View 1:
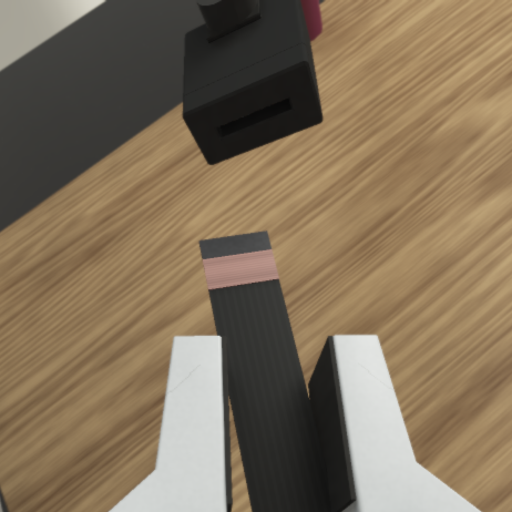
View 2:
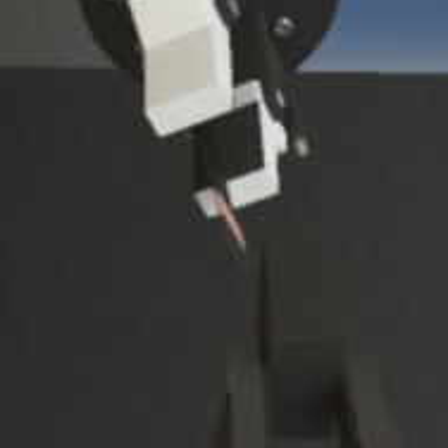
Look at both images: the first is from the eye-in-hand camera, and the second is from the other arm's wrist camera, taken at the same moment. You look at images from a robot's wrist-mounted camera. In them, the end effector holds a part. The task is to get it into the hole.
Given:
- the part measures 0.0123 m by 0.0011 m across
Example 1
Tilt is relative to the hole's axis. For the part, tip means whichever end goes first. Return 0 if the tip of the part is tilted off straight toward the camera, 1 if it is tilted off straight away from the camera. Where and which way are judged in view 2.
1
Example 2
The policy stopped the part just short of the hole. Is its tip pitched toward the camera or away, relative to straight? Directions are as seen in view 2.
Its tip is pitched away from the camera.
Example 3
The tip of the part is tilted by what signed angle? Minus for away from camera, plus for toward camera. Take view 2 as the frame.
-6.8°
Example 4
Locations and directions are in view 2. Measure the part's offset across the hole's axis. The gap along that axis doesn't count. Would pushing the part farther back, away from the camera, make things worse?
Yes
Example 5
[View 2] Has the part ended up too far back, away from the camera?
Yes
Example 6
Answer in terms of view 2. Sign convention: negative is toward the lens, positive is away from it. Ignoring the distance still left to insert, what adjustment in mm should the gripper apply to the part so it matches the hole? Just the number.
-7.1
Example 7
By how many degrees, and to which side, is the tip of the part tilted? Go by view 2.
9.1° to the right
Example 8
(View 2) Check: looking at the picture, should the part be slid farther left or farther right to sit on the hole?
Farther right
